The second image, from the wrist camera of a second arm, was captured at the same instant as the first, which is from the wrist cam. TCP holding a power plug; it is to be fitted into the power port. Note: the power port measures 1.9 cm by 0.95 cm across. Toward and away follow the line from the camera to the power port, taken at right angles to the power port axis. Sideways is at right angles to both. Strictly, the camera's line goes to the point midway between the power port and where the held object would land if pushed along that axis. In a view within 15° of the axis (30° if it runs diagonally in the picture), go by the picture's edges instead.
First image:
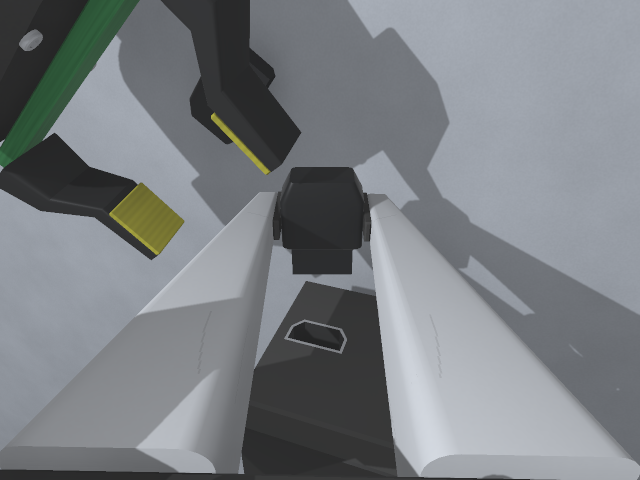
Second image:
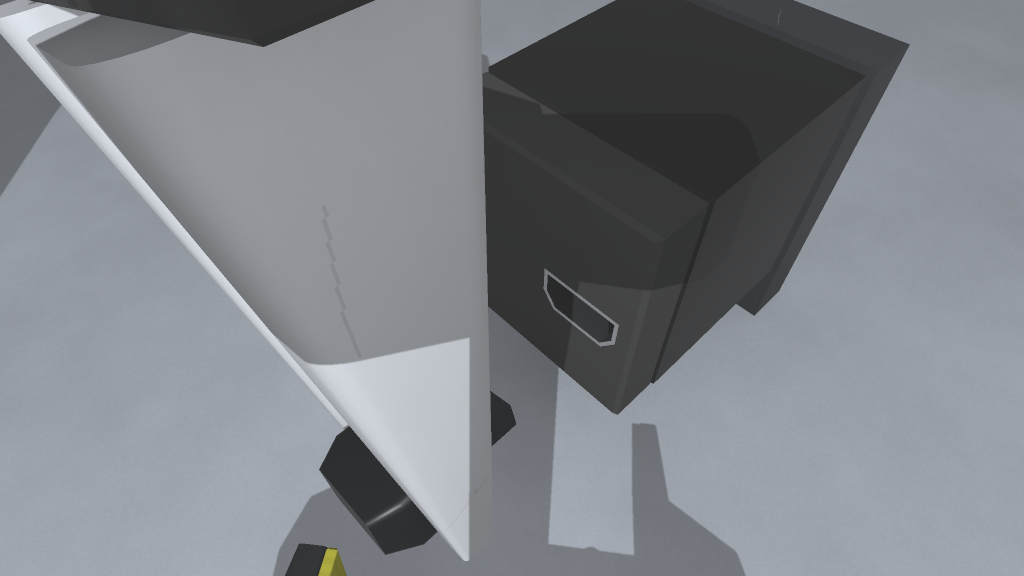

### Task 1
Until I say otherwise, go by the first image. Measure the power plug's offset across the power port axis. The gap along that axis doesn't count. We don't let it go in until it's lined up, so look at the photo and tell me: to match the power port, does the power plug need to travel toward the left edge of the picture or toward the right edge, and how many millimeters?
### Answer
Toward the left edge, 1 mm

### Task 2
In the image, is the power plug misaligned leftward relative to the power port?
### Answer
No

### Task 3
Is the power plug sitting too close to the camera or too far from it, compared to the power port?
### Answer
Too far

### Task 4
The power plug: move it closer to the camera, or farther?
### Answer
Closer

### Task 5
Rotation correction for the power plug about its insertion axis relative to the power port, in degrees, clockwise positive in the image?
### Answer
+18

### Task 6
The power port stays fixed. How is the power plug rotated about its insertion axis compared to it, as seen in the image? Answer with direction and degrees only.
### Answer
counterclockwise 18 degrees
